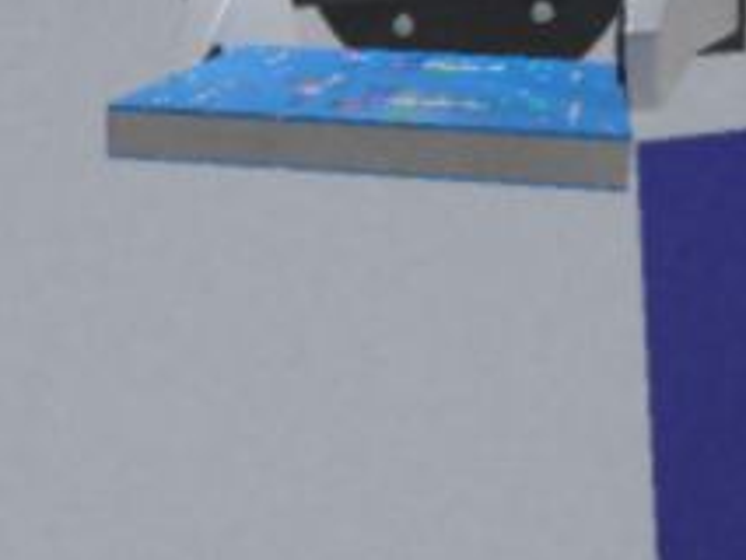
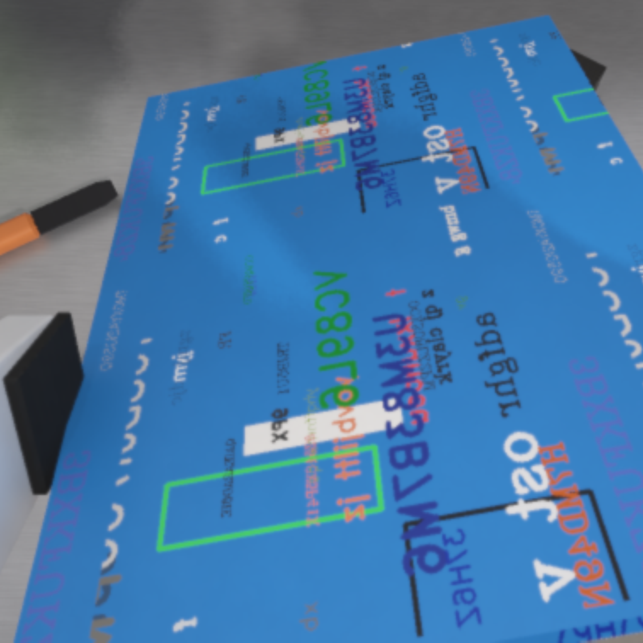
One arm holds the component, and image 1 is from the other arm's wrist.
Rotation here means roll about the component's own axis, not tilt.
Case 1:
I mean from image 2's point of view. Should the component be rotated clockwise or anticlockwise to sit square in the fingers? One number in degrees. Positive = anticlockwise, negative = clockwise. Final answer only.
-8
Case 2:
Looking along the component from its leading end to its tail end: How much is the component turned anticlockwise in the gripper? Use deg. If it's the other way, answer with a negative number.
-8
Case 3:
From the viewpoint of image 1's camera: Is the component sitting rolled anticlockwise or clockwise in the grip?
Clockwise
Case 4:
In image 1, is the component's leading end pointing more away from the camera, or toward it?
Toward
